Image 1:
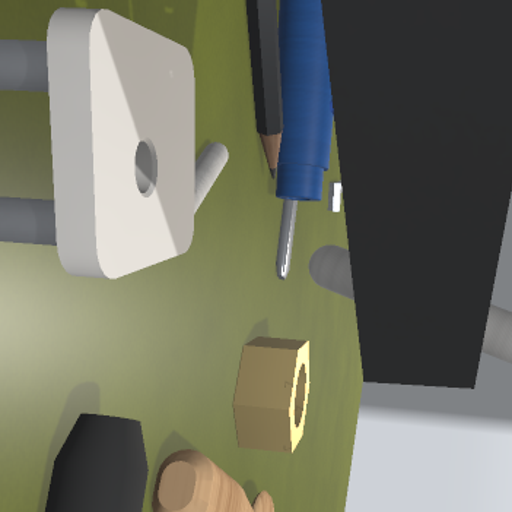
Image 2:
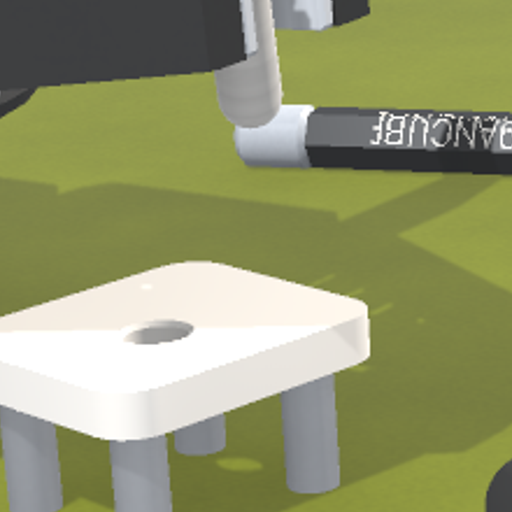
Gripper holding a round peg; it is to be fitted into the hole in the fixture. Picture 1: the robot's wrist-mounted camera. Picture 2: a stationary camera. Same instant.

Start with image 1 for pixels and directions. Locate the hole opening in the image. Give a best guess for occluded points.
[146, 167]
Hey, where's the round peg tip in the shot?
[311, 259]
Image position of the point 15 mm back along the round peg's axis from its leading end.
[420, 302]
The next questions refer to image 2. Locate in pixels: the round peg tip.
[253, 122]
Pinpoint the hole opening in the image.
[155, 332]
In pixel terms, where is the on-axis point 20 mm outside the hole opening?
[136, 114]
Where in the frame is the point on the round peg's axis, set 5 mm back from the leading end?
[247, 73]
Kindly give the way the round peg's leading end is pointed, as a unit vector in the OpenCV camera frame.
[0.10, 0.72, 0.68]
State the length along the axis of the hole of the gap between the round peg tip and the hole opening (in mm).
19.7
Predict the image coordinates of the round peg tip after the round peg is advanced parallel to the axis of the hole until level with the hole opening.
[269, 340]
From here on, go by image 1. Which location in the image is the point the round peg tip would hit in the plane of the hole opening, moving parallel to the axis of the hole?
[161, 248]
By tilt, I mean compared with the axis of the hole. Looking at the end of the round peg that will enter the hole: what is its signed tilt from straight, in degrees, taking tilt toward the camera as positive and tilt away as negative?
-15°
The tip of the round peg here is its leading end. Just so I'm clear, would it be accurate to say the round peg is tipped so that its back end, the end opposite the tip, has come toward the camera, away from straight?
Yes
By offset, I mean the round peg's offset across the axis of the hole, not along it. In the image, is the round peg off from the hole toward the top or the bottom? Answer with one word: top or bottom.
bottom
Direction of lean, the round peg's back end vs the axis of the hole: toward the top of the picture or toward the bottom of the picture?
down
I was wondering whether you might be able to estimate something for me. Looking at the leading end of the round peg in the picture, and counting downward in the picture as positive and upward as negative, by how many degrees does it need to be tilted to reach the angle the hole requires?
+15°
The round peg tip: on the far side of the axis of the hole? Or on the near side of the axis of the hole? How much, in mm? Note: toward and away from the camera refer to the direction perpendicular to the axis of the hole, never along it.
5.6 mm to the far side
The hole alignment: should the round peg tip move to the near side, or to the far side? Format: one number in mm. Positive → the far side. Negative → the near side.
-5.6
